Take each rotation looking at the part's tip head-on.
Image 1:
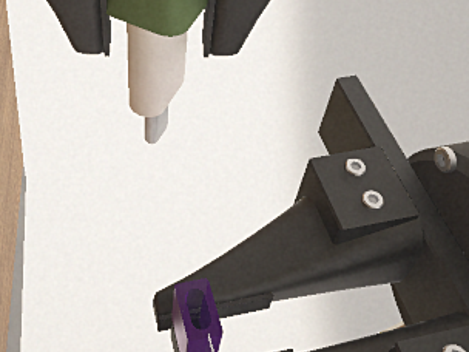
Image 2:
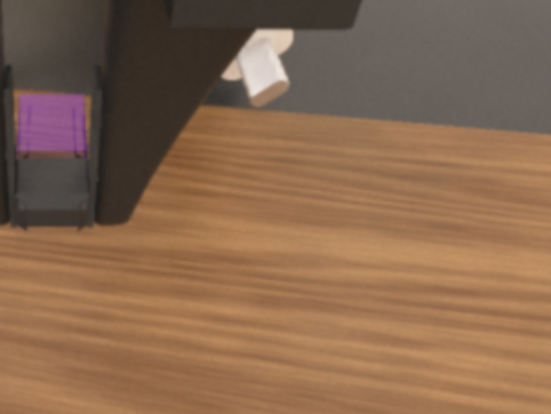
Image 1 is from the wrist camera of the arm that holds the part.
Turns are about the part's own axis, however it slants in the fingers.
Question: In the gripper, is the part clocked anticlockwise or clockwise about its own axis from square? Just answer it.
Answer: anticlockwise

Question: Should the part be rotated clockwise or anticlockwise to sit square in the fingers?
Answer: clockwise
